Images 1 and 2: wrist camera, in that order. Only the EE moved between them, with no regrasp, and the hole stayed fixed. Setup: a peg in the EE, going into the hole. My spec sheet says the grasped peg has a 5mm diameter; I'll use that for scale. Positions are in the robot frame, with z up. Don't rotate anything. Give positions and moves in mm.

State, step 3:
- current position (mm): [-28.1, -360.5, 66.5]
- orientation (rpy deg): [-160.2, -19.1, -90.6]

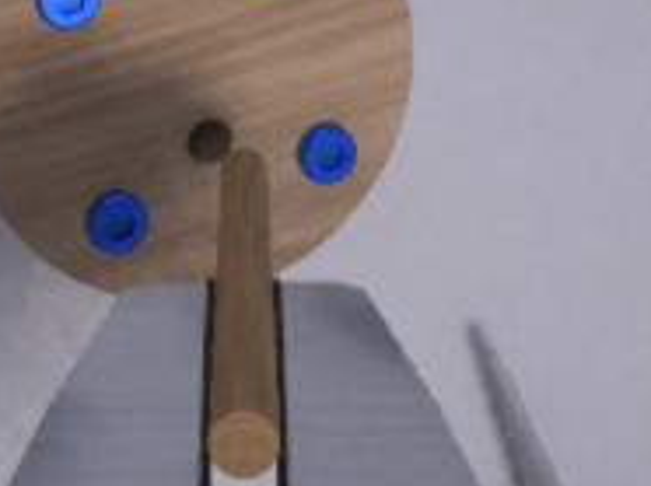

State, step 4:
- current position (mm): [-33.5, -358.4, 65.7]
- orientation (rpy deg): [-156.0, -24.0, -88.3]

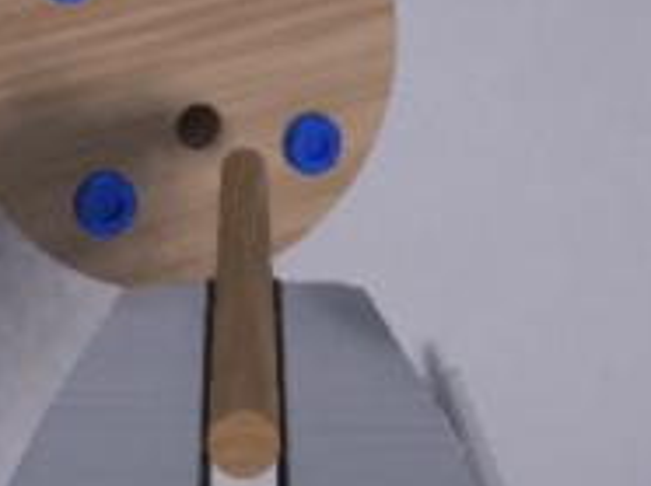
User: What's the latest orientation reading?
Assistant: [-156.0, -24.0, -88.3]

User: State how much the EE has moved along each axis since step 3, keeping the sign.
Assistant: [-5.4, 2.1, -0.8]
